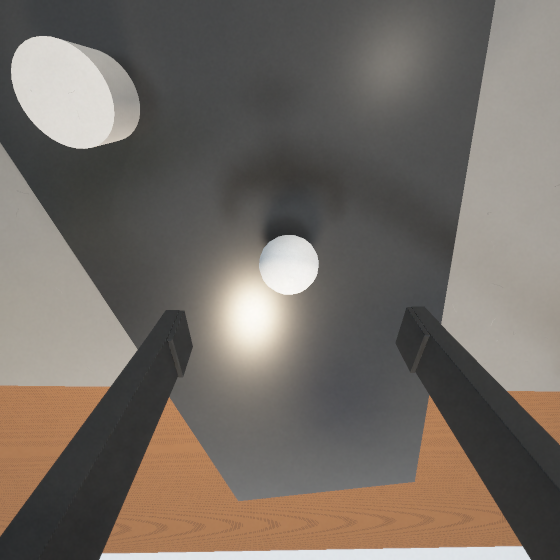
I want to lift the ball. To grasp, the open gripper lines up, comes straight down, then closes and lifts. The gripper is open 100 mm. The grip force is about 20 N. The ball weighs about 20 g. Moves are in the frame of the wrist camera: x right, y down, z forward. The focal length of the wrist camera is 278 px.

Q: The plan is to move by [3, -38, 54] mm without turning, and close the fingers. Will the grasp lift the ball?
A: Yes

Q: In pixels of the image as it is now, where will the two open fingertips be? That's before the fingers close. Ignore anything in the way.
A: [219, 257] and [369, 255]

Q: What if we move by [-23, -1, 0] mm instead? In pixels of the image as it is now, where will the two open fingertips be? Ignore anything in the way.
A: [140, 326] and [352, 323]

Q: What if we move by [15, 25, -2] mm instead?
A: [220, 383] and [433, 379]
